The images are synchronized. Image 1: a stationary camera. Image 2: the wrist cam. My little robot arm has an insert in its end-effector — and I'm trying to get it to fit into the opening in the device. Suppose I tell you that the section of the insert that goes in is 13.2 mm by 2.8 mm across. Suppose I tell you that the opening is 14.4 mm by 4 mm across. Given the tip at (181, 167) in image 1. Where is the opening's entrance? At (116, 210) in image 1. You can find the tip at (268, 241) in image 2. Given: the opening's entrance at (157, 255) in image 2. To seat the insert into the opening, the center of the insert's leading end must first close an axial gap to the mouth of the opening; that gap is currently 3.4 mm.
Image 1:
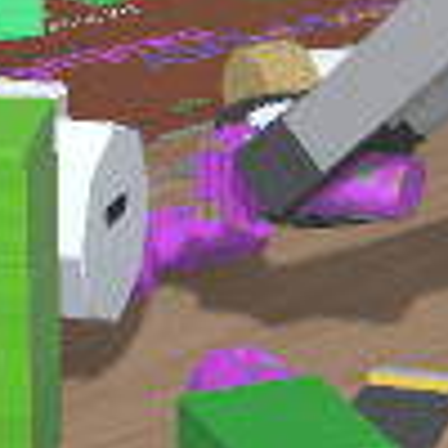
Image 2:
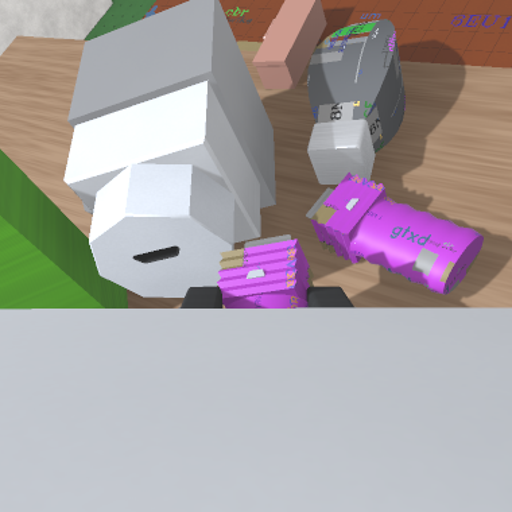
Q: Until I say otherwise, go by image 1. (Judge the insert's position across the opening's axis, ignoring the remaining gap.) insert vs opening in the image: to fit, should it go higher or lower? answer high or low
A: low
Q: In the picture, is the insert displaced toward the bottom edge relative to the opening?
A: No
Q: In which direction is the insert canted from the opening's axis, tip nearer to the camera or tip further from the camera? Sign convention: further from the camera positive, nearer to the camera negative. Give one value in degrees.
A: +3
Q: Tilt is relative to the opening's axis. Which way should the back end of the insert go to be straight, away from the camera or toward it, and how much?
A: Away from the camera, 3 degrees.
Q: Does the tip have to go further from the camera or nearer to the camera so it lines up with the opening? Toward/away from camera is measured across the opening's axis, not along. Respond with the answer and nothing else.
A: Nearer
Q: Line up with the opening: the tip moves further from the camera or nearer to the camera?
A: Nearer
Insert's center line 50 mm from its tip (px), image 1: (394, 188)
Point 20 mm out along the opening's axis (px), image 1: (205, 218)
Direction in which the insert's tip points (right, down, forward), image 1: [-0.94, -0.07, 0.35]
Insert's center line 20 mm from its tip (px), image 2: (266, 303)
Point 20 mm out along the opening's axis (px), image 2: (152, 313)
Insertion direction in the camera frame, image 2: [0.01, -0.87, 0.49]
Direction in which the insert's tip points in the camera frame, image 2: [0.07, -0.87, 0.49]
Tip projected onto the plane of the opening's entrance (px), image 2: (268, 231)
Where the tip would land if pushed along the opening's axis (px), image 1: (166, 166)
